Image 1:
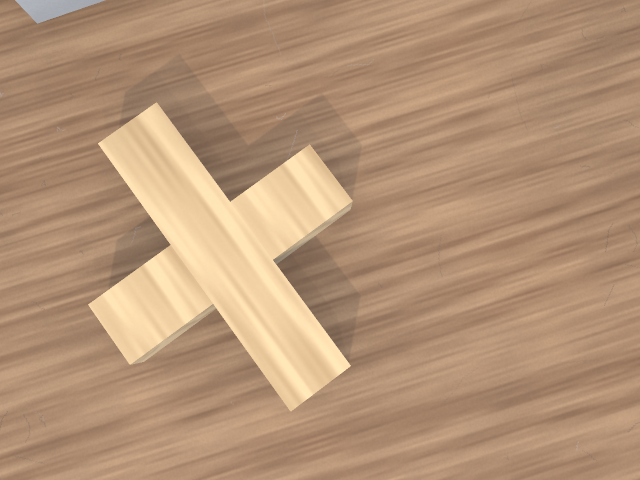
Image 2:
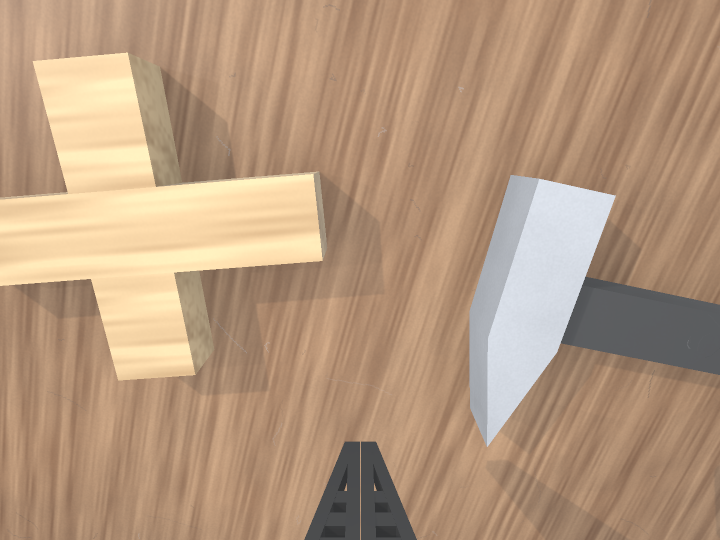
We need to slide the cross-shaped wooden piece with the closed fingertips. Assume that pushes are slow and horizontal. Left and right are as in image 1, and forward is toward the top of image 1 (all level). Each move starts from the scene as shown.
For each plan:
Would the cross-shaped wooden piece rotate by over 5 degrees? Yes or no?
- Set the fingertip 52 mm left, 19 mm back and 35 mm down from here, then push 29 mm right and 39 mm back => No
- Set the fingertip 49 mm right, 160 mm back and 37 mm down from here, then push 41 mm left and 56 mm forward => No
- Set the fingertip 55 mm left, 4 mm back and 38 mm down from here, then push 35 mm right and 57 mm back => No
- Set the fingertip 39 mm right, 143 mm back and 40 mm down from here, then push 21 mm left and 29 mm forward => No
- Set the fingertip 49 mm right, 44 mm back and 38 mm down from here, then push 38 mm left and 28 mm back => No
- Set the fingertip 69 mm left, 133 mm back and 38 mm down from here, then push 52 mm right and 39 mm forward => No
